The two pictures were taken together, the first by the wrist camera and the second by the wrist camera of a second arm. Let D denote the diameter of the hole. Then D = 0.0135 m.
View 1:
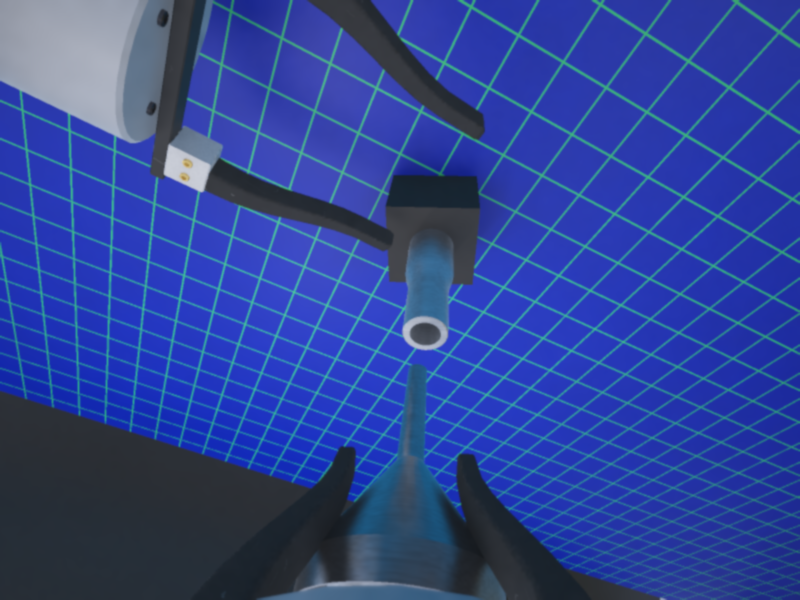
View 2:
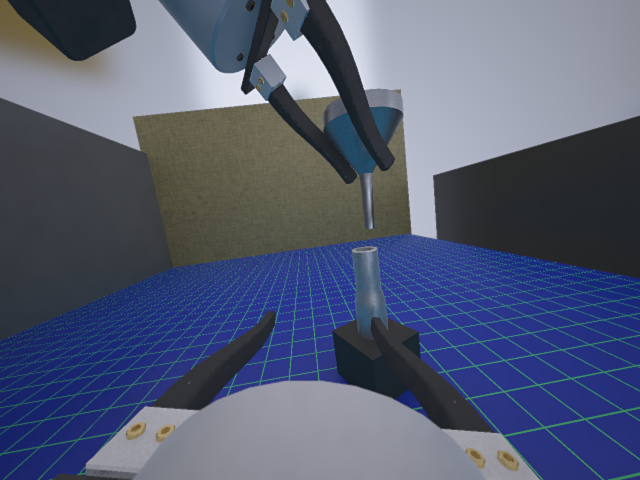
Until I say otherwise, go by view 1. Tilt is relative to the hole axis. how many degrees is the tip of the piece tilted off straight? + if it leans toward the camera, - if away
+2°
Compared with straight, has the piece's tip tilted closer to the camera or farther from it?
Closer to the camera.
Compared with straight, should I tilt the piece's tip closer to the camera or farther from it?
Farther from the camera.
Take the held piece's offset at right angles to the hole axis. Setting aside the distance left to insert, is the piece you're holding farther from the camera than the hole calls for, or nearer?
Farther
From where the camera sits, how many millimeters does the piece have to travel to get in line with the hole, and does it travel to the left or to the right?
1.9 mm, to the right
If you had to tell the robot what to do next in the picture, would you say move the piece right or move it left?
I'd say move it right.
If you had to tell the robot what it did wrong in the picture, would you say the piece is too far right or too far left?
I'd say it's too far left.
